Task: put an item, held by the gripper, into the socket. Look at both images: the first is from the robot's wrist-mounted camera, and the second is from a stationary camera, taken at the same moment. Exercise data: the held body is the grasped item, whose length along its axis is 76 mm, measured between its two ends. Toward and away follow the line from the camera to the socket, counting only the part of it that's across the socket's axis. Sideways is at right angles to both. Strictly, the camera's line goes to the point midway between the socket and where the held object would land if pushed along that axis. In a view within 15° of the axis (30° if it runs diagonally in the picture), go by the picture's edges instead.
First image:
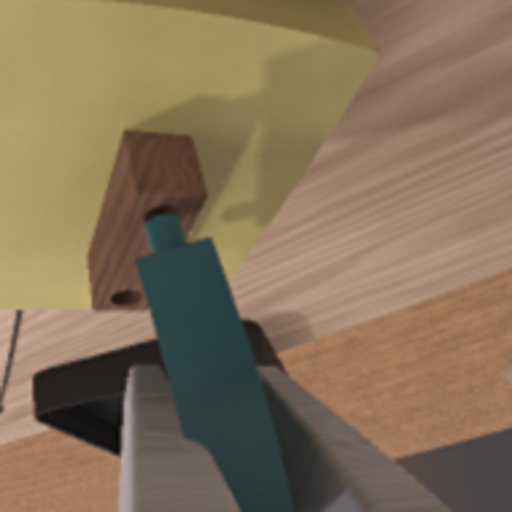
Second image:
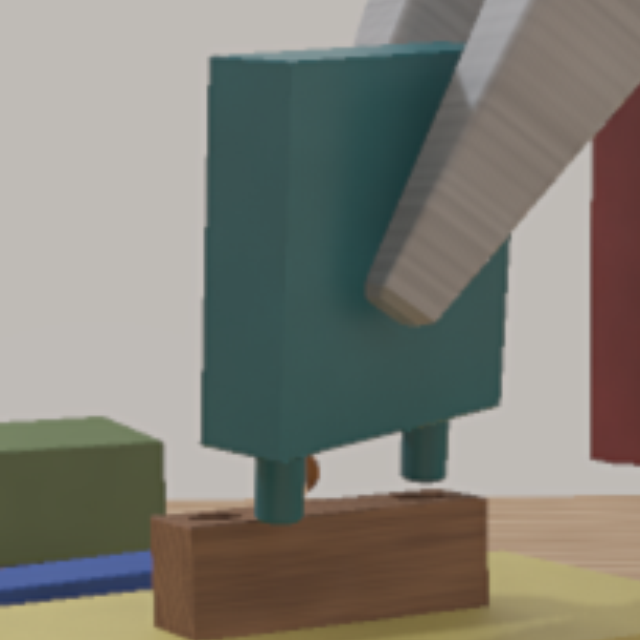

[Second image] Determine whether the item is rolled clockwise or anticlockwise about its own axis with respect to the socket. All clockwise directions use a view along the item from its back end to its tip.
anticlockwise
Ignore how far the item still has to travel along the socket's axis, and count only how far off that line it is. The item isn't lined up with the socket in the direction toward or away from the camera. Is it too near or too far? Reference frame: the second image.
Too near
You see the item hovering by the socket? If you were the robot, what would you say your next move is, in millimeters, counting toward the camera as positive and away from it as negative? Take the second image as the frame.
-4.2 mm
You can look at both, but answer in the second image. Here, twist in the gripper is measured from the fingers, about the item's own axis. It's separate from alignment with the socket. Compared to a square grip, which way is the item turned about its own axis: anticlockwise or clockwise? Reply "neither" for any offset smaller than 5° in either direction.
anticlockwise
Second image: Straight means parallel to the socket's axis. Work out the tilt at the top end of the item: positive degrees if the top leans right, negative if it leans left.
+4°
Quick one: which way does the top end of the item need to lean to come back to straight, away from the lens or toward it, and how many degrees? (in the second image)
Away from the lens, 7°
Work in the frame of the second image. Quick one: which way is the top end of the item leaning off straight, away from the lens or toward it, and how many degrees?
Toward the lens, 7°
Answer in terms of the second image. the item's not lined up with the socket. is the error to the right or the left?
to the right
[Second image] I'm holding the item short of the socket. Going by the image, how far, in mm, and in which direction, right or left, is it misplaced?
5.9 mm, right
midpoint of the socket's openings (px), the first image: (143, 261)
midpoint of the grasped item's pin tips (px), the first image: (170, 262)
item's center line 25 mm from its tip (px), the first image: (197, 348)
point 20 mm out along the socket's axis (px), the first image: (153, 329)
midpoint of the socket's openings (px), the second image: (319, 506)
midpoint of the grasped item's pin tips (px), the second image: (353, 498)
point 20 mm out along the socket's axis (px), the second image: (316, 392)
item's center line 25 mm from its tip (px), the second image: (359, 356)
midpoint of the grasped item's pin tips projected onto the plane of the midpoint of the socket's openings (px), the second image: (353, 508)
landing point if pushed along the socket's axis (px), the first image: (169, 256)
